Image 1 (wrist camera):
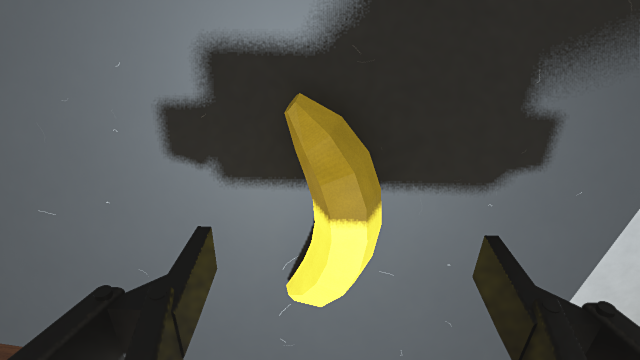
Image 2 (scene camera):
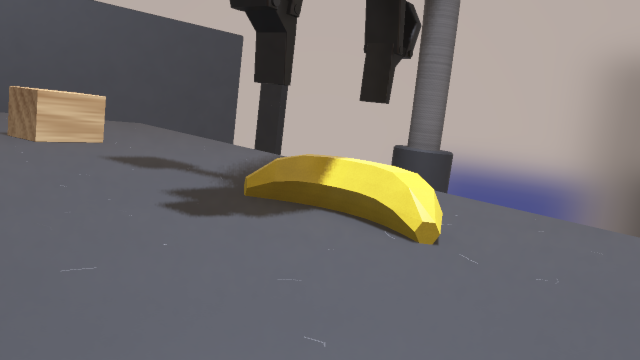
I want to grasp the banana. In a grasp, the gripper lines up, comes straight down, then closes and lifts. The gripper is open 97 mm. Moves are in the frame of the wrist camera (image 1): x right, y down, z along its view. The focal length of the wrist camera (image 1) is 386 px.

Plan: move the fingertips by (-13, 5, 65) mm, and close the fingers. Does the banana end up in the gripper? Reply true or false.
true

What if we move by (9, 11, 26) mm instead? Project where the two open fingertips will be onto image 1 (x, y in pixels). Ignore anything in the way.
(252, 263) and (474, 270)

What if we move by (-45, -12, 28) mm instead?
(130, 210) and (350, 217)

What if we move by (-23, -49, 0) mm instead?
(151, 116) and (414, 124)

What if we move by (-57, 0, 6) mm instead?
(70, 246) and (323, 254)
